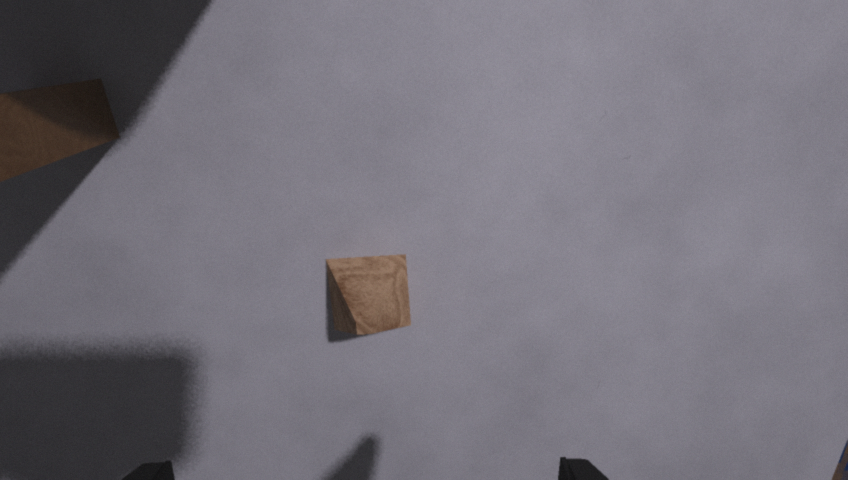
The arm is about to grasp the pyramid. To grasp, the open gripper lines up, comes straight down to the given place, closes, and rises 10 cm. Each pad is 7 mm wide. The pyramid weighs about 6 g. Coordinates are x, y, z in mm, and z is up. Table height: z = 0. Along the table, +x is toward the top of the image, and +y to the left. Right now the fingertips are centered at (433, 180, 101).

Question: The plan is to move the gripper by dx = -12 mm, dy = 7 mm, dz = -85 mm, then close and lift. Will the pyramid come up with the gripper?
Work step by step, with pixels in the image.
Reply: Open fingertips: (250, 330) and (481, 328)
Their height above the table: 16 mm
Way in: clear.
The fingers overlap it by 9 mm from their tips.
Width at the pads: 14 mm
Once gripped, the pads press on it about 25° from head-on.
Weight: about 6 g
Center of mass: (367, 302), 6 mm horizontally from the middle of where it's gripped
The pads can hold that.
Answer: Yes
